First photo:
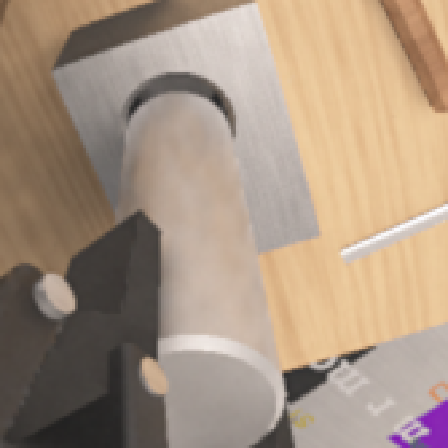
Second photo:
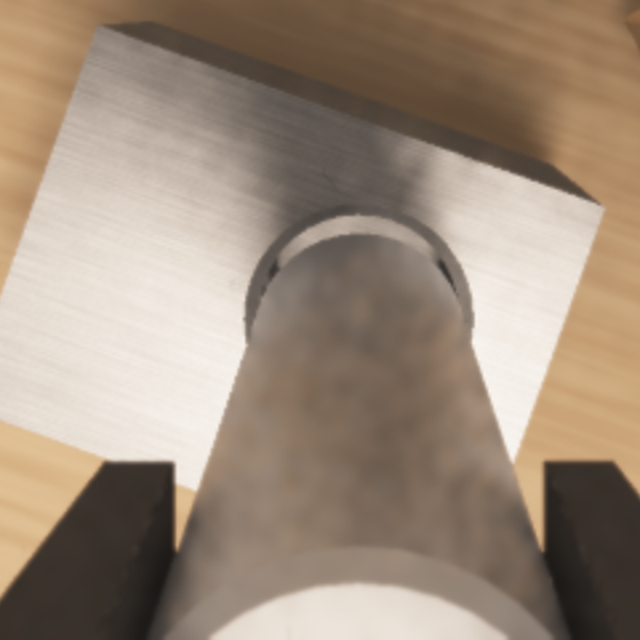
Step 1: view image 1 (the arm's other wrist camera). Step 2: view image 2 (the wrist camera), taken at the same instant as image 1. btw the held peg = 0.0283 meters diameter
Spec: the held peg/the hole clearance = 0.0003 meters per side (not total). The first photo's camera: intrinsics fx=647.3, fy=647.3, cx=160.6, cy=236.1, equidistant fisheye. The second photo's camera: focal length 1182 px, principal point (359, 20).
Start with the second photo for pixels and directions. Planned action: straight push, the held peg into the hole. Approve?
Yes. It's lined up and straight, so slide it straight in.
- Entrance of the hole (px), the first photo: (177, 127)
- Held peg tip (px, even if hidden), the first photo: (178, 139)
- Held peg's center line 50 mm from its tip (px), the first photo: (183, 243)
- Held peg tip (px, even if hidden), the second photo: (359, 335)
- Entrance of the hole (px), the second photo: (358, 319)
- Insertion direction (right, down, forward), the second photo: [0.00, -0.01, 1.00]
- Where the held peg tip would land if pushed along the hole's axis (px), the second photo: (359, 319)
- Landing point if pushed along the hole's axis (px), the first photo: (177, 127)
